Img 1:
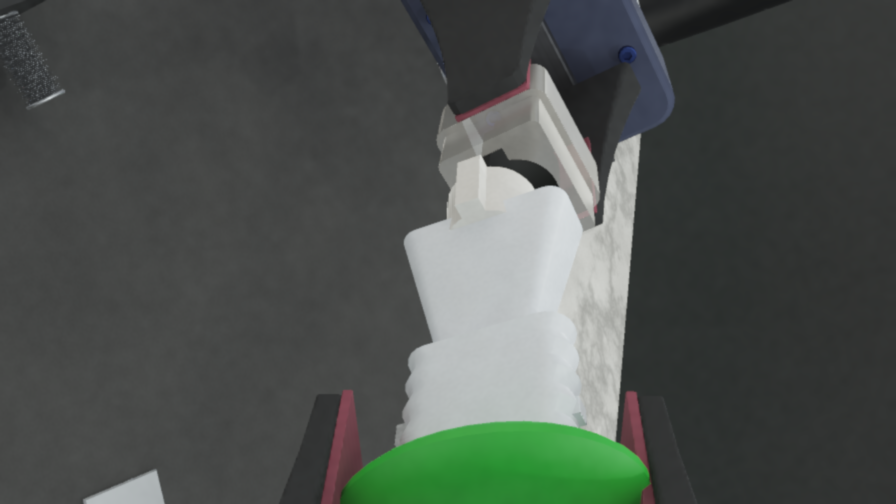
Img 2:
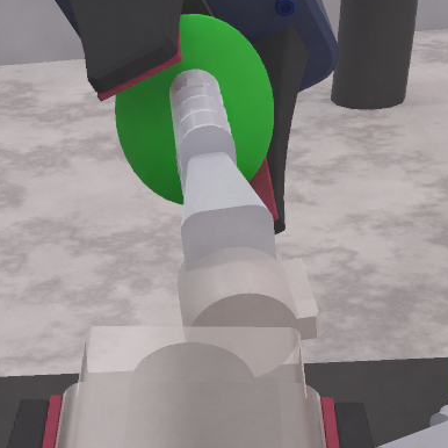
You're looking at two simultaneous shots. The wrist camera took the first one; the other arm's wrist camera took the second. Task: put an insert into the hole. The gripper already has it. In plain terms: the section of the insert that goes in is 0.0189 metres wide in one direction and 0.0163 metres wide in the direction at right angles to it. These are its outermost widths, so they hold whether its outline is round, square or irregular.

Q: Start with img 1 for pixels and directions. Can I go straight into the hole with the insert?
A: No. Swing the insert's rear end 2 degrees to the left and 6 degrees toward the viewer, pivoting on its leading end. Twist it 5 degrees anticlockwise, as seen from its rear end. Shift the insert 5 mm to the right and 5 mm away from the viewer. Then push it straight in.

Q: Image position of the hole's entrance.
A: [517, 197]

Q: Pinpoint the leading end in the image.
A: [492, 202]

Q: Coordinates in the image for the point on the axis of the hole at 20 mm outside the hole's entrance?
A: [515, 253]

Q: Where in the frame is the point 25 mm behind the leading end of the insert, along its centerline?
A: [491, 295]

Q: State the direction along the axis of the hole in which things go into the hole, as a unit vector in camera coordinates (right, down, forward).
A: [0.08, -0.54, 0.84]

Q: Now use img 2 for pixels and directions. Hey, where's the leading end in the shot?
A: [243, 337]

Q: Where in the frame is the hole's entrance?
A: [192, 390]

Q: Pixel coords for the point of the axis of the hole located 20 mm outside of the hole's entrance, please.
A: [194, 292]

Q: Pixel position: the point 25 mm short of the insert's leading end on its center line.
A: [221, 234]

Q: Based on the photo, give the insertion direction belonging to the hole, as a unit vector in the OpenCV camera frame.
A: [-0.03, 0.55, -0.83]

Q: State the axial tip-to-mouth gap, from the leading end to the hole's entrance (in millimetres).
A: 12

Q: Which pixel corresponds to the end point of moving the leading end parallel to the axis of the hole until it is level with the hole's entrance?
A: [246, 397]

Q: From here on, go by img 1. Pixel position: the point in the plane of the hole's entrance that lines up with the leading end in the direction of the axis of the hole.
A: [495, 171]

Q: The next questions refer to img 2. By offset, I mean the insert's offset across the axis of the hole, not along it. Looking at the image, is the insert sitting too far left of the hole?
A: No

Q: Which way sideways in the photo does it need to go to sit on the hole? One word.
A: left
